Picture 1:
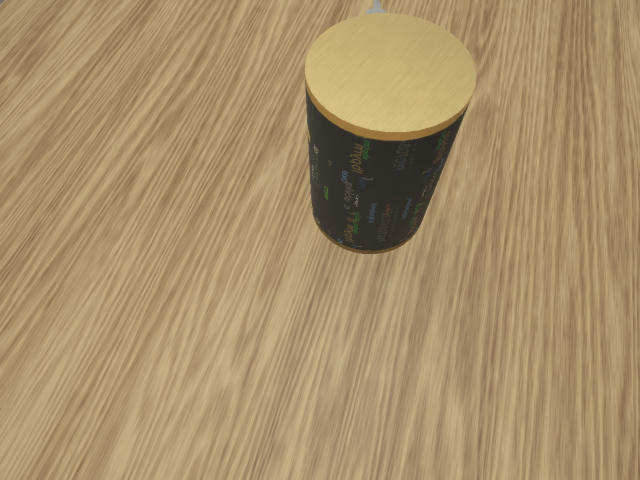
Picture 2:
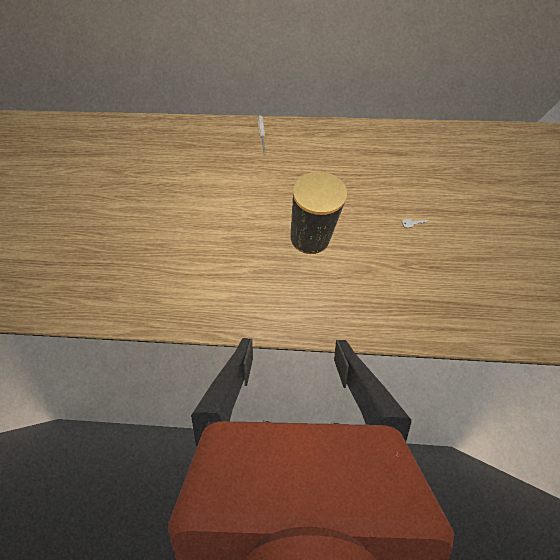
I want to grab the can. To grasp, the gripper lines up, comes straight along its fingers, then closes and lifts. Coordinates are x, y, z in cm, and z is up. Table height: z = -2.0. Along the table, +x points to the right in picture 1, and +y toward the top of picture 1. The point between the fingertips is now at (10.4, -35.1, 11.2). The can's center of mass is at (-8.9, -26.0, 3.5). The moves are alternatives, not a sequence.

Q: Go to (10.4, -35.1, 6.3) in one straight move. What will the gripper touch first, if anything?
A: Nothing

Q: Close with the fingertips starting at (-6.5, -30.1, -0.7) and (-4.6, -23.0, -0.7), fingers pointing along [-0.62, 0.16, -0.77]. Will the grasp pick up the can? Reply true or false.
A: false

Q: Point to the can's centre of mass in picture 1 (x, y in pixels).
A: (376, 149)

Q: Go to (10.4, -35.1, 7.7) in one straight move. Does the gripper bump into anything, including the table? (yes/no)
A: no
